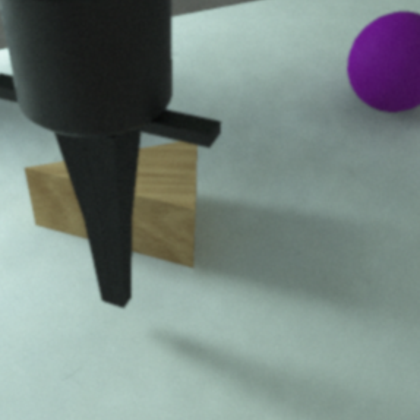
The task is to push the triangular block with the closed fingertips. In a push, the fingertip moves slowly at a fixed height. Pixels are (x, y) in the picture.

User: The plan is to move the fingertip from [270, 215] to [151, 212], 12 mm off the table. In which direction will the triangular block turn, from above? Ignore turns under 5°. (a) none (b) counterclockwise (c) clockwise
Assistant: a
